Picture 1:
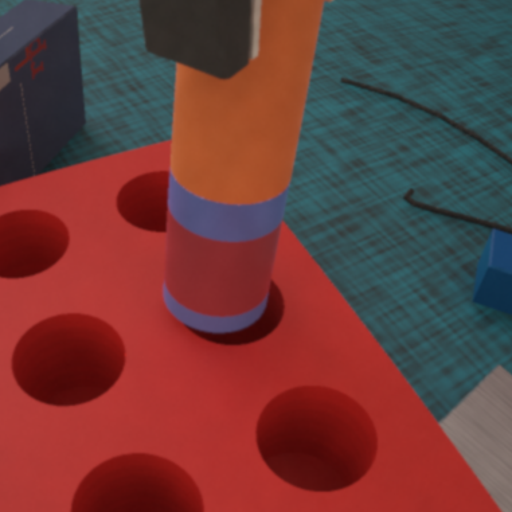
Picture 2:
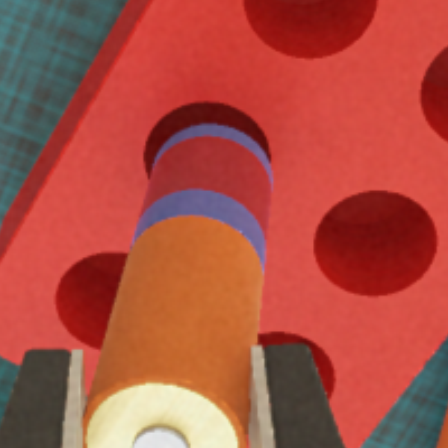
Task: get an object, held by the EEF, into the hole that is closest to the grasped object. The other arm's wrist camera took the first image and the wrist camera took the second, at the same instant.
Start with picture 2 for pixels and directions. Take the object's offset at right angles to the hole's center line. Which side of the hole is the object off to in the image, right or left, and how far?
Right, 1.1 mm
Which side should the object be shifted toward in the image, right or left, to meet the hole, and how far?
Left, 1.1 mm
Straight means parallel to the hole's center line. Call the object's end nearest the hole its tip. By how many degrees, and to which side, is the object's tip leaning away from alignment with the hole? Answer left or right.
4 degrees, right
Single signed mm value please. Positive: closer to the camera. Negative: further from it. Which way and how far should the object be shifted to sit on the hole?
3.1
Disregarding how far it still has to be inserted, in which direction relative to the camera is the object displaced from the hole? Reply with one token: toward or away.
away
